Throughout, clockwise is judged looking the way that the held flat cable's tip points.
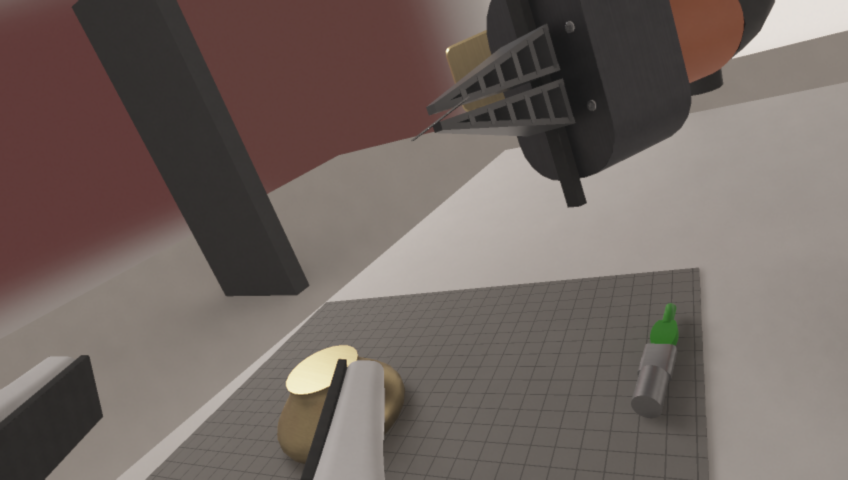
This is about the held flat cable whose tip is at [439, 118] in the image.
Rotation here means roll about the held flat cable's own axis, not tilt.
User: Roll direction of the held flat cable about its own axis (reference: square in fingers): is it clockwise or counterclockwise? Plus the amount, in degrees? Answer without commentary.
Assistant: 17° clockwise
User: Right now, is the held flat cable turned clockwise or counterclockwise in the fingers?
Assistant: clockwise
